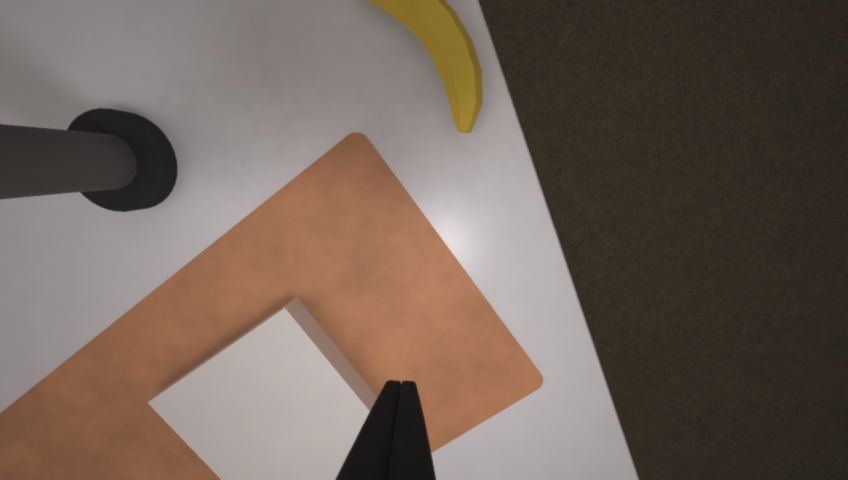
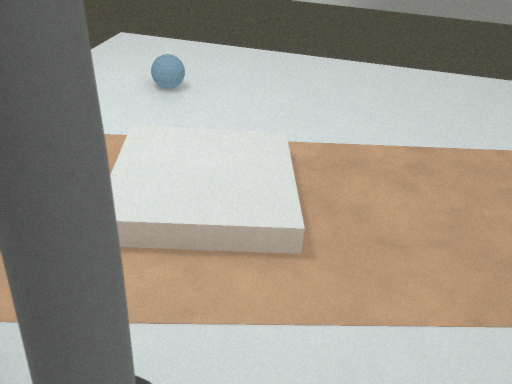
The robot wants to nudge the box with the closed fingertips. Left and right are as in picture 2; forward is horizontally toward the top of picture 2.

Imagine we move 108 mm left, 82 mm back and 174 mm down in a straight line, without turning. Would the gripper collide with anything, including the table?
No
